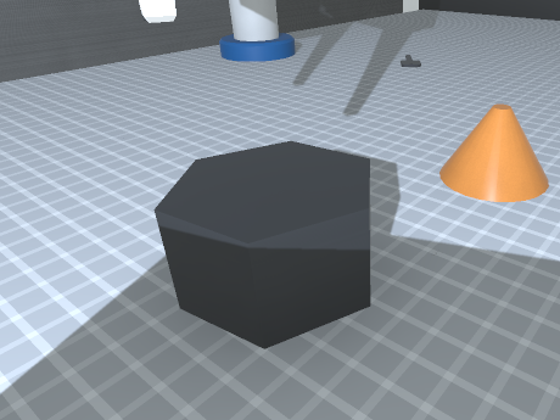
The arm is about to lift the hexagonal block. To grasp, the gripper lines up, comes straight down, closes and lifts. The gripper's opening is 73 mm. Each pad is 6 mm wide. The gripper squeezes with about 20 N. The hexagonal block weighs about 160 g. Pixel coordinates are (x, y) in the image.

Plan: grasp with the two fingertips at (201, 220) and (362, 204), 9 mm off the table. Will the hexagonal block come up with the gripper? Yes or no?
No
